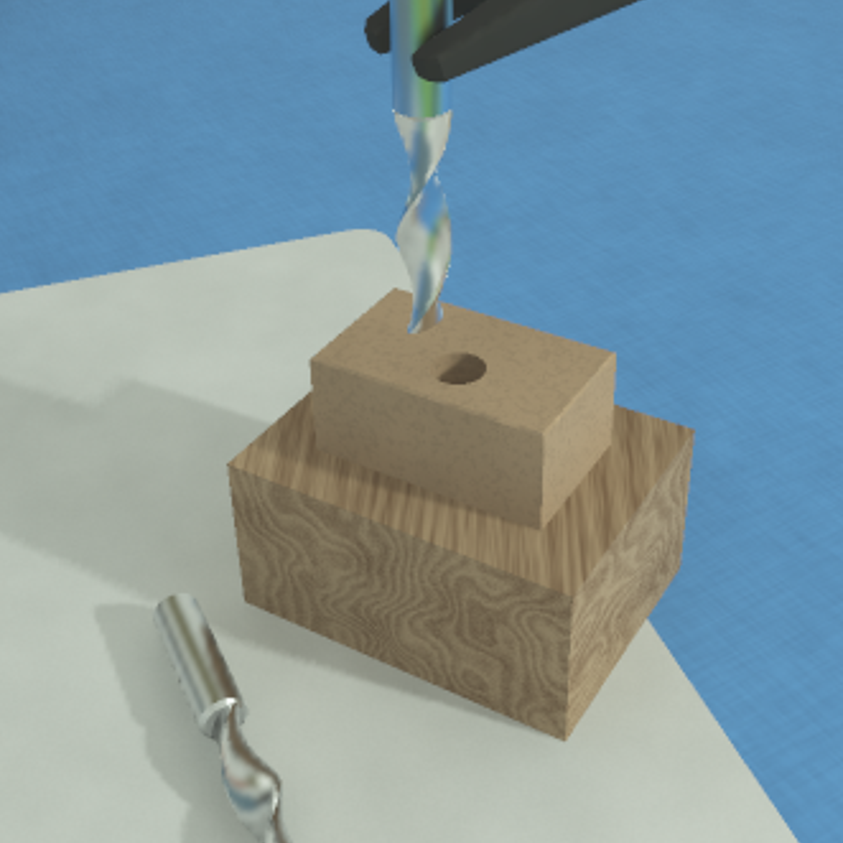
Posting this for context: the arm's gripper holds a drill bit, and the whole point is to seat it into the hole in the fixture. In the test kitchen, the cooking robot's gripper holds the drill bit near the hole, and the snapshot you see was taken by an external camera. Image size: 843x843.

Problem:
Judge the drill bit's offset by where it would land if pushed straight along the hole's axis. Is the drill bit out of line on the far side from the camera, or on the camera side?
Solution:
On the camera side, 5 mm.
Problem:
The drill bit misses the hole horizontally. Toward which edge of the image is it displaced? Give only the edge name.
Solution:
left
